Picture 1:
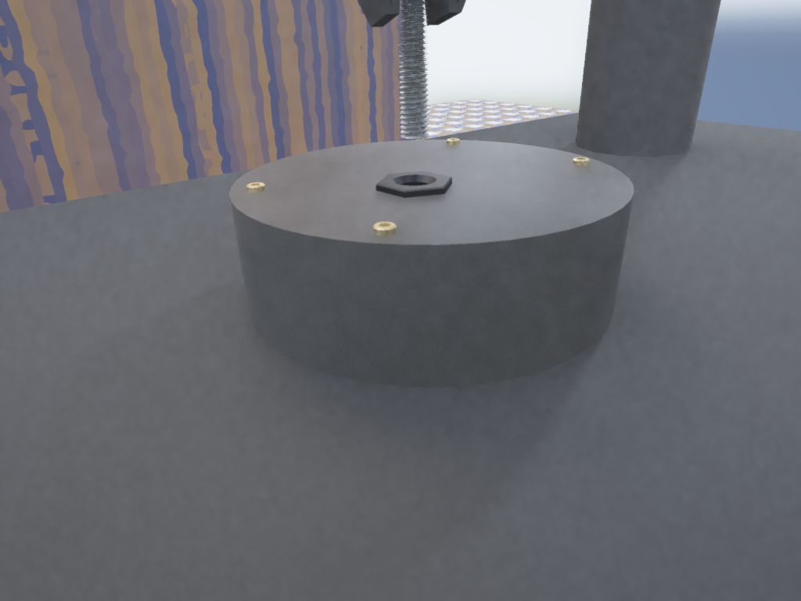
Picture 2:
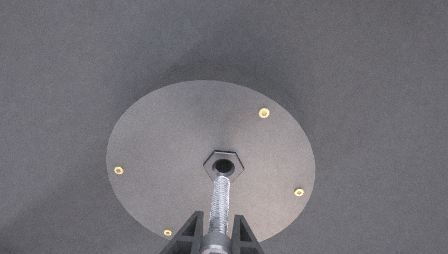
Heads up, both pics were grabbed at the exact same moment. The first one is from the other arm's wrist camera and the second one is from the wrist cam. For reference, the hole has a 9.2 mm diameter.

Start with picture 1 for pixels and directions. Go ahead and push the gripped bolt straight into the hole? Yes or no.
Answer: Yes. It's lined up and straight, so push it straight in.
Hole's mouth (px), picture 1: [414, 180]
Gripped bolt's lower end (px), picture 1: [414, 137]
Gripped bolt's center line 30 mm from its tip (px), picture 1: [413, 15]
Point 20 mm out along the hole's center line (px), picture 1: [413, 107]
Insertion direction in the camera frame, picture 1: [0.02, 0.89, 0.45]
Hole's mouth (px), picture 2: [223, 168]
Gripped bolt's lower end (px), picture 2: [222, 181]
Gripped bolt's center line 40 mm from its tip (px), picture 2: [215, 250]
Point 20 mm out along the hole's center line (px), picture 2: [221, 193]
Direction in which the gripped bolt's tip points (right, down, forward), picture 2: [0.05, -0.47, 0.88]
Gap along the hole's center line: 12.1 mm
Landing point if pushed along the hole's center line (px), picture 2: [223, 167]
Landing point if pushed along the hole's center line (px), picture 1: [415, 180]
